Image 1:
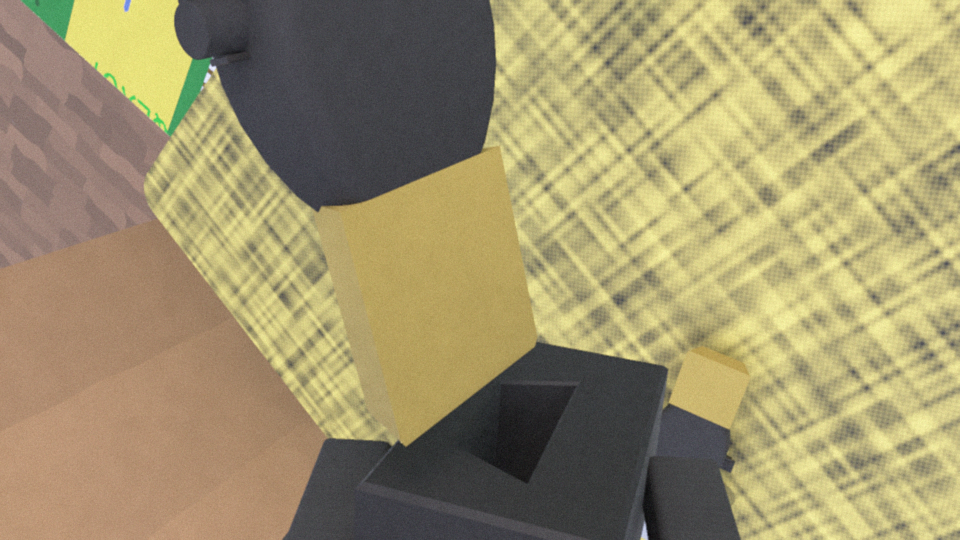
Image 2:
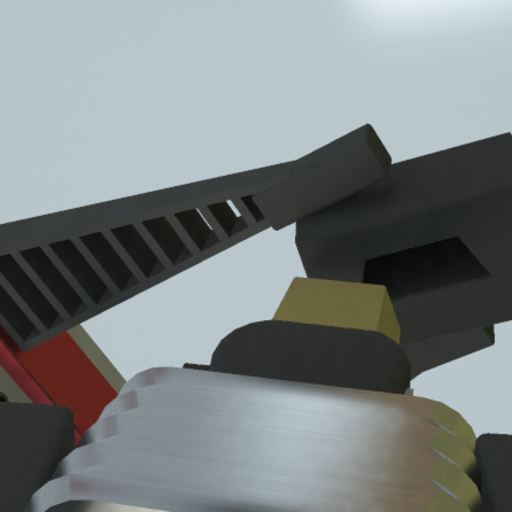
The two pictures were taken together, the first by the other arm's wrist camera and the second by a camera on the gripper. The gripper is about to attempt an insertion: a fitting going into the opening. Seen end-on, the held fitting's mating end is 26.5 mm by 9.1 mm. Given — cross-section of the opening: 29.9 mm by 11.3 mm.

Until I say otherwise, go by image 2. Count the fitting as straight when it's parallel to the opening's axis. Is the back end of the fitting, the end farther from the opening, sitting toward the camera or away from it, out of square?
Toward the camera
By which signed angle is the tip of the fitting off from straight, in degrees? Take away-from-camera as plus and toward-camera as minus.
+14°
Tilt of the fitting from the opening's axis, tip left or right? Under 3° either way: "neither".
Right
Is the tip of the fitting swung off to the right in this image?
Yes.
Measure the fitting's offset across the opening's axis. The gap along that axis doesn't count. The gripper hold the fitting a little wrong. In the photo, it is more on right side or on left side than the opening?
Left side
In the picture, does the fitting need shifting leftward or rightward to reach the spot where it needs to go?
It needs shifting rightward.
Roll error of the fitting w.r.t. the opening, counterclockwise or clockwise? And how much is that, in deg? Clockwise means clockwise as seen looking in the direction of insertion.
19° clockwise
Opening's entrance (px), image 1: (517, 418)
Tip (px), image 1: (449, 386)
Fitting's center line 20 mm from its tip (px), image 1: (412, 232)
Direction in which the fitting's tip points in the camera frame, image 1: [0.20, 0.93, 0.30]
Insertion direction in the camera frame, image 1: [-0.06, 0.95, 0.31]
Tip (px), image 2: (338, 300)
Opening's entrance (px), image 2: (418, 270)
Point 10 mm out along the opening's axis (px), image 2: (423, 294)
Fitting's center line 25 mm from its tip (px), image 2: (323, 345)
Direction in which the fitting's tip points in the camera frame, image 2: [0.18, -0.21, 0.96]
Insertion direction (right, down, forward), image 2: [0.04, -0.42, 0.91]
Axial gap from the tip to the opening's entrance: 12 mm
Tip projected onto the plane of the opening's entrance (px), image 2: (337, 272)
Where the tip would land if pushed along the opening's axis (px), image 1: (445, 471)
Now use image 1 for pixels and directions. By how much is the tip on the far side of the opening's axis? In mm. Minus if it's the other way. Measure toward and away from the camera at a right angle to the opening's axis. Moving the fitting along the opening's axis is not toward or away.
-15
